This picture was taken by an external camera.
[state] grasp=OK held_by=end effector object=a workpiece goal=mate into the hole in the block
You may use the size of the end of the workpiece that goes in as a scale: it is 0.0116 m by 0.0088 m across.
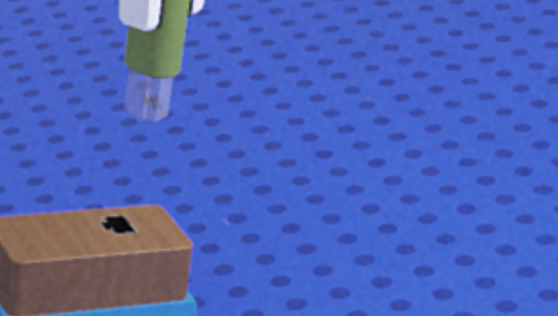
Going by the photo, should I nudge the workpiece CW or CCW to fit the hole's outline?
Nudge it 34° CW.
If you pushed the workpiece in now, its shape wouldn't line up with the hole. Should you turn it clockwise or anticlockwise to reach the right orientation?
Turn it clockwise.
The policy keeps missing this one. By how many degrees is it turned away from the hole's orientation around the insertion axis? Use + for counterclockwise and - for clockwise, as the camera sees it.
34°
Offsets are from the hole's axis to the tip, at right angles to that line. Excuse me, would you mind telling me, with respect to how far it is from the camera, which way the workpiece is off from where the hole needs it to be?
Too near the camera
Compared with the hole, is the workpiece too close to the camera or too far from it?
Too close
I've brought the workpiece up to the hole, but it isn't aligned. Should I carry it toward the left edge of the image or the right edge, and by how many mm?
The left edge, 4.3 mm
